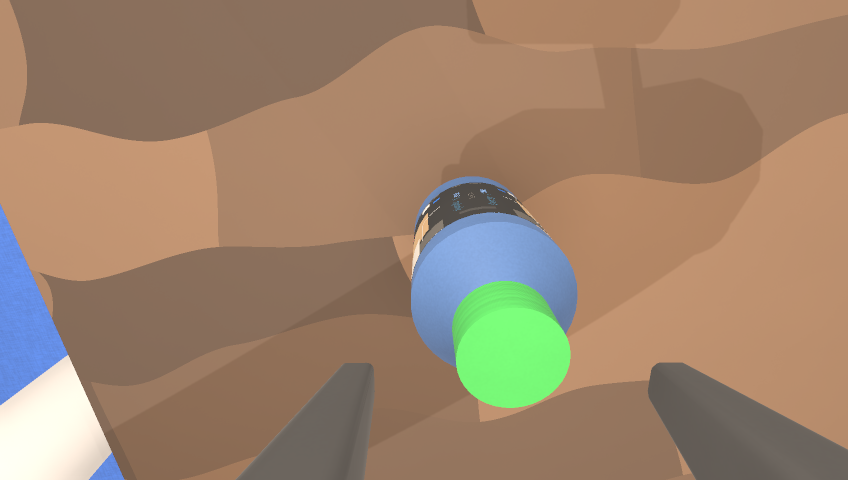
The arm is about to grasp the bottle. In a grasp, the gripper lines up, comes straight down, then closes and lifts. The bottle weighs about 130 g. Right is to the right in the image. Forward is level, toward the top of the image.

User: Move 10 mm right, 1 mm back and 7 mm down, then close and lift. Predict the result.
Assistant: It's held firmly, and lifts cleanly.
